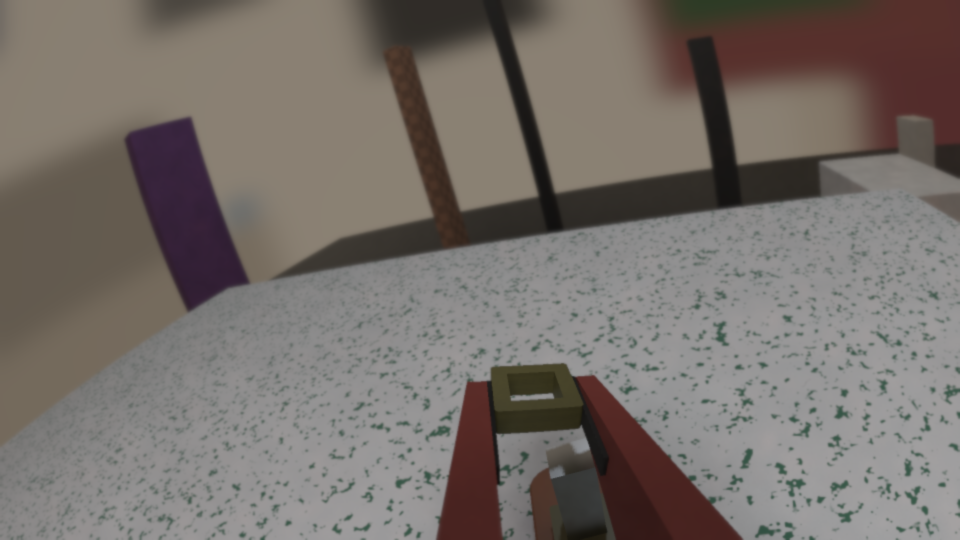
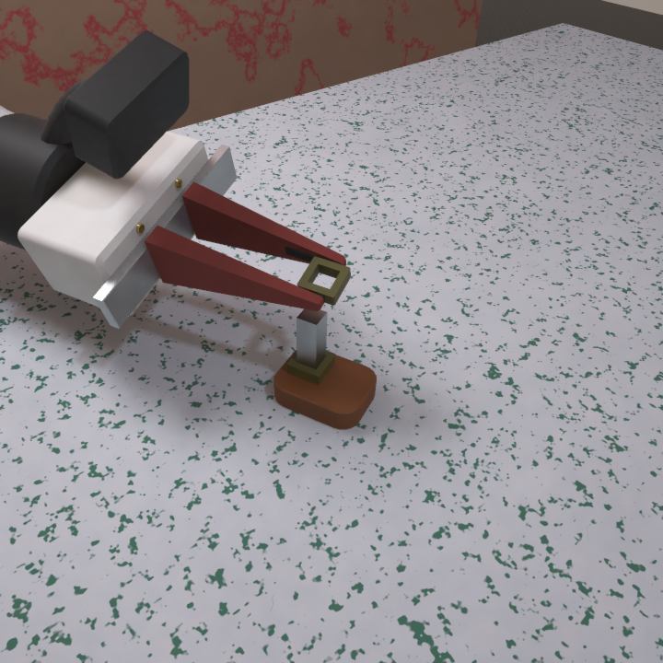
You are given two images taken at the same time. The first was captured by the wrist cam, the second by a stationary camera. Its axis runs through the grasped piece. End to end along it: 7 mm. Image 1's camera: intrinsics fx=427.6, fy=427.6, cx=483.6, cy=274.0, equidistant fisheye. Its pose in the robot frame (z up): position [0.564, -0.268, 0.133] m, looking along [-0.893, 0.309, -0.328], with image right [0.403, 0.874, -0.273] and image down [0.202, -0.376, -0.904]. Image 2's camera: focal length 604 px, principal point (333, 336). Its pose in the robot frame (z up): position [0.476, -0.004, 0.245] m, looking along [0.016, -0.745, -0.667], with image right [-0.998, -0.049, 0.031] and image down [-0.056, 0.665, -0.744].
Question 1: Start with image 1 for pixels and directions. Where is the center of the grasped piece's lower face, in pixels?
(532, 408)

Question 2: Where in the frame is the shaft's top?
(569, 457)

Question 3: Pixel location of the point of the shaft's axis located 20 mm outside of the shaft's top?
(555, 399)

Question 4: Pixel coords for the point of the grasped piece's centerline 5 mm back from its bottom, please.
(533, 391)

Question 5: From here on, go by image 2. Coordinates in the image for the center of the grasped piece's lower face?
(324, 285)

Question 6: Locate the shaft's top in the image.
(311, 314)

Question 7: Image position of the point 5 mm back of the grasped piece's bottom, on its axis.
(324, 278)

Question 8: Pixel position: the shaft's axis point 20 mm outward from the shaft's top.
(312, 282)

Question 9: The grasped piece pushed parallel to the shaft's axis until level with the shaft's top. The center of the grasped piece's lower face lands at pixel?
(324, 310)

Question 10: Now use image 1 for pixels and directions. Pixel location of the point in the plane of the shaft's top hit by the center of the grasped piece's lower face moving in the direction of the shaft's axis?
(545, 453)

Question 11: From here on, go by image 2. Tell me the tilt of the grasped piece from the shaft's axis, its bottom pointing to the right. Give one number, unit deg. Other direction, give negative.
5

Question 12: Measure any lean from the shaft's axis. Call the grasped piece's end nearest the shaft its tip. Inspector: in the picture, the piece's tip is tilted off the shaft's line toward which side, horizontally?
Right

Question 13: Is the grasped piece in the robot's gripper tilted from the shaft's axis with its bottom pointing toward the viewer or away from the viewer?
away

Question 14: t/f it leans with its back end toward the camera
true

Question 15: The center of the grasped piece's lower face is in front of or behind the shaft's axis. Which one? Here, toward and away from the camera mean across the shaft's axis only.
behind

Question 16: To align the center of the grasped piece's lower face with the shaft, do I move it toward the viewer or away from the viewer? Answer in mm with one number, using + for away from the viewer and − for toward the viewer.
-3.3

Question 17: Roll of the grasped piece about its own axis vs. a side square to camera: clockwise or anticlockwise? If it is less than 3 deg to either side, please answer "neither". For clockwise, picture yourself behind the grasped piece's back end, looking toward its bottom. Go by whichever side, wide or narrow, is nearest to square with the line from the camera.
clockwise

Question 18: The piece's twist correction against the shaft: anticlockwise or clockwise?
The twist correction is clockwise.

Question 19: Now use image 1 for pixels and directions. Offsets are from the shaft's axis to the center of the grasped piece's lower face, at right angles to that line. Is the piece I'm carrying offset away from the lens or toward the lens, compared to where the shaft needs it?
It's offset away from the lens.

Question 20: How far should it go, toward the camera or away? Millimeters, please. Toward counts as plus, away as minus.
+4.0 mm
